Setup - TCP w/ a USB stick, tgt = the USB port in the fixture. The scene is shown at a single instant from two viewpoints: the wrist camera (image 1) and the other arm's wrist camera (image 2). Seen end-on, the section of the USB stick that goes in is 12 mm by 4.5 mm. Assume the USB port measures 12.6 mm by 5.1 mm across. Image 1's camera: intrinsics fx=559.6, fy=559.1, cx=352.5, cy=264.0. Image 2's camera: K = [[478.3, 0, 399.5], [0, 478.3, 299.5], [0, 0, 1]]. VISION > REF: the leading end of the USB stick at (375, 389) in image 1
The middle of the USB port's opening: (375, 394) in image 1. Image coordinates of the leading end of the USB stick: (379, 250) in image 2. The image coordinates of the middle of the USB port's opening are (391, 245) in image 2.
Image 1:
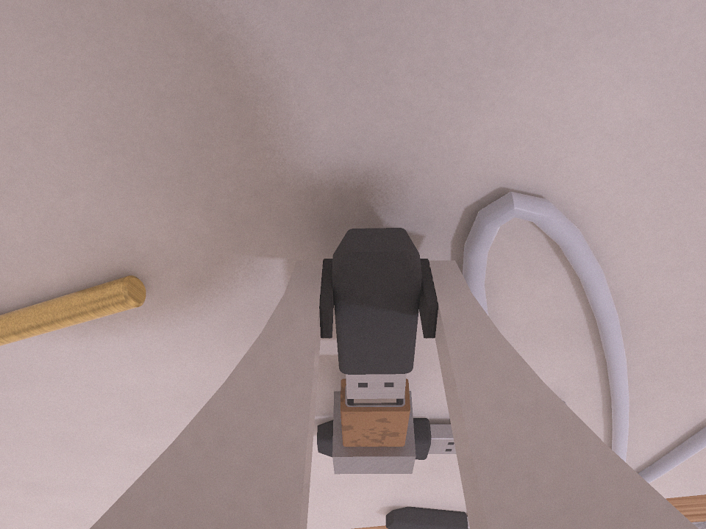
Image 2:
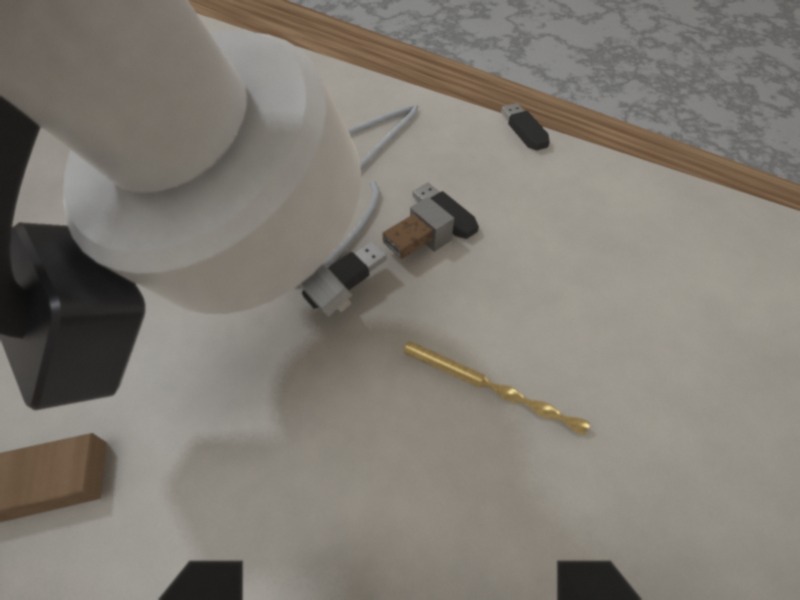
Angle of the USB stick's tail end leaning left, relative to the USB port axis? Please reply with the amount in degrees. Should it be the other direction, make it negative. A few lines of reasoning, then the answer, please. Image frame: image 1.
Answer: Tip at (375, 389)
30 mm back along its center line: (376, 299)
If it were straight, that would be at (378, 309)
The difference has a component of 3.1 px left
At about 5.85 px/mm, that's 3.1 / 5.85 = 0.5 mm
Its tail end leans asin(0.5 / 30) = 1° that way, so its tip points right
So: 1

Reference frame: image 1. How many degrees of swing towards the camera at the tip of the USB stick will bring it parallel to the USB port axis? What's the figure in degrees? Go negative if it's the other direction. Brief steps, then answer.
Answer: If it were straight, the USB stick would be seen about 26° from end-on
It's seen about 31° from end-on
Its tail end leans 31 - 26 = 5° farther from the camera, so its tip points closer to the camera
So: -5

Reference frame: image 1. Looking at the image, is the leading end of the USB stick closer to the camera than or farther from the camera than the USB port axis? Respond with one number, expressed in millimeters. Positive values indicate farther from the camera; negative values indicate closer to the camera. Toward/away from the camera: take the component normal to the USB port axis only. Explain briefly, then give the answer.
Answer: Image 1: tip at (375, 389), USB port at (375, 394)
Image 2: tip at (379, 250), USB port at (391, 245)
Let g be the gap along the axis, d the offset away from image 1's camera, and s the offset to the right in image 1
s ≈ 0.1 mm
In image 1 it looks 1.0 mm out along the axis: 0.44 g + 0.9 d = 1.0
In image 2 it looks 6.4 mm out along the axis: 0.91 g + 0.35 d + 0.21 s = 6.4
Solving: g = 8.1 mm, d = -2.9 mm
So: -2.9

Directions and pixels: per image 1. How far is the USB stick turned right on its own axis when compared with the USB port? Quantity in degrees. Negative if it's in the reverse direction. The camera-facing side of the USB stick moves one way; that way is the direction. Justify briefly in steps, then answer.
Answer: Across its tip, its midline runs from (347, 390) to (403, 389)
Matched to the USB port, that would run from (347, 390) to (403, 389)
So it's rolled about 0°
So: 0

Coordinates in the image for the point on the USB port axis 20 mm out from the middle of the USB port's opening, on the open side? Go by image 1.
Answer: (376, 349)

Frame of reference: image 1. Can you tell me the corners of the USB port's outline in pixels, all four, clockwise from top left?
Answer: (347, 384), (402, 384), (403, 405), (347, 405)

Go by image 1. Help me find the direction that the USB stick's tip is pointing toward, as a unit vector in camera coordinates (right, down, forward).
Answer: [0.02, 0.68, 0.73]

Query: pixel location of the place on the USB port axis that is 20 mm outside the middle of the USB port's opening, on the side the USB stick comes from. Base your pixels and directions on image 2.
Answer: (360, 265)

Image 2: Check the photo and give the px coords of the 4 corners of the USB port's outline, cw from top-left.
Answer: (384, 235), (399, 249), (399, 256), (384, 242)

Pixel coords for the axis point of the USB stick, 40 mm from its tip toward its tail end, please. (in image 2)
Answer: (315, 295)

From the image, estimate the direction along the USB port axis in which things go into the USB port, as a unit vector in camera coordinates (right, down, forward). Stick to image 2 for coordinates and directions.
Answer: [0.77, -0.52, 0.36]

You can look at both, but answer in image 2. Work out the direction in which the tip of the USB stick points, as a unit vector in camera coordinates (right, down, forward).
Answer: [0.76, -0.57, 0.31]

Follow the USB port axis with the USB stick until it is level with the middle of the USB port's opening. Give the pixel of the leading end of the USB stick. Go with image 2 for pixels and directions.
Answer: (392, 242)

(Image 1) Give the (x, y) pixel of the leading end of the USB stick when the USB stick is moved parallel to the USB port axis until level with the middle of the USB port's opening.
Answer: (374, 406)
